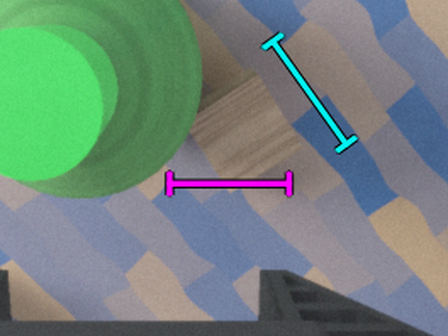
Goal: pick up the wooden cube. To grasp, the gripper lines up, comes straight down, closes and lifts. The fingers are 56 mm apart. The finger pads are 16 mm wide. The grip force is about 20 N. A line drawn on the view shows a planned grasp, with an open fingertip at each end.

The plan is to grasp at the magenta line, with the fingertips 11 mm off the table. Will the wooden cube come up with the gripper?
No.
